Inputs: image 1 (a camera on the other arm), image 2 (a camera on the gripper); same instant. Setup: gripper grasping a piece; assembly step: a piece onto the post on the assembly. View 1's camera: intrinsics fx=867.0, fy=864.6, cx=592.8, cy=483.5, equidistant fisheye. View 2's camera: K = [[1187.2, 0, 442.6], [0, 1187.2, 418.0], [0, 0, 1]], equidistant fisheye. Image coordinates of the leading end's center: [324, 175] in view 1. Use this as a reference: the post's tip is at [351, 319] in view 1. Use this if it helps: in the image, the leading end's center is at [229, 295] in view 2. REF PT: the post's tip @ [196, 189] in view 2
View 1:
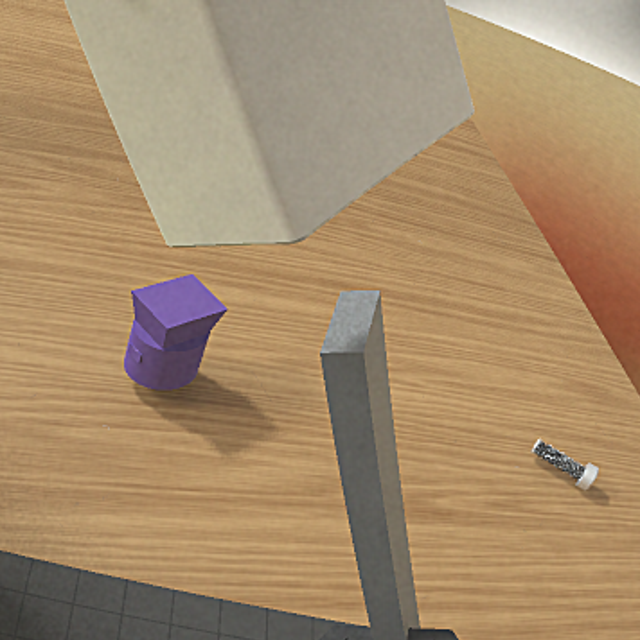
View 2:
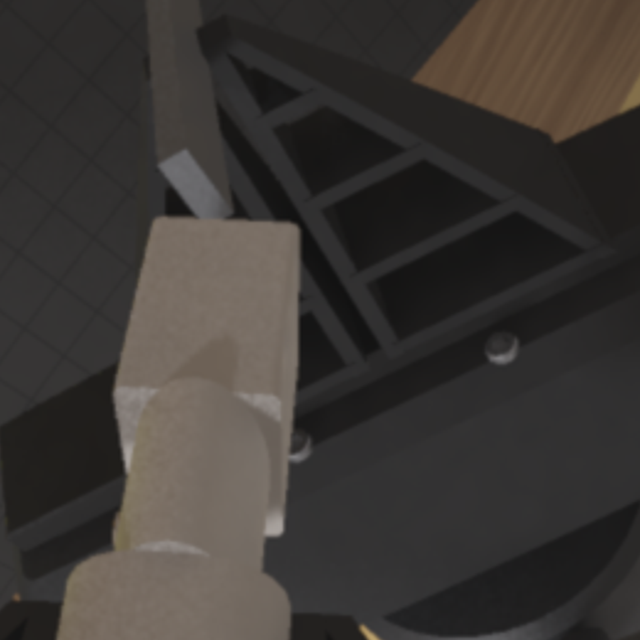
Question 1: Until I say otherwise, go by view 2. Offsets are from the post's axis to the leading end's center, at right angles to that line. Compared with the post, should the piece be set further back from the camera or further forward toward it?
Further forward
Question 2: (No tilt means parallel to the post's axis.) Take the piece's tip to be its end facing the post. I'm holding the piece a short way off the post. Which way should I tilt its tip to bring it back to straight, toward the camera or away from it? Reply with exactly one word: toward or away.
away
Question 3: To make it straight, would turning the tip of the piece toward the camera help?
No
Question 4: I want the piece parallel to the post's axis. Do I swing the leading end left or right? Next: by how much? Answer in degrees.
13 degrees left
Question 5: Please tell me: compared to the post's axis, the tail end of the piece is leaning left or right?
left
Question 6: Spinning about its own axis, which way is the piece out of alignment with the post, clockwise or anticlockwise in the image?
It's out clockwise.
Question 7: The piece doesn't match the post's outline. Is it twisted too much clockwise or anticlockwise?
clockwise
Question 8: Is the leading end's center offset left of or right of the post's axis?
right
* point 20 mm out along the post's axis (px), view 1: [327, 54]
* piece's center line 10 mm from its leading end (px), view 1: [273, 29]
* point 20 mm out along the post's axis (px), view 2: [213, 318]
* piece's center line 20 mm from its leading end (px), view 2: [202, 472]
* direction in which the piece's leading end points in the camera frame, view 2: [-0.01, -0.77, 0.64]
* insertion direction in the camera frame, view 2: [-0.23, -0.68, 0.69]
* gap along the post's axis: 13 mm
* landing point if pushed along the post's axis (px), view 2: [216, 215]
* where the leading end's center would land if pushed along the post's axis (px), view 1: [343, 346]
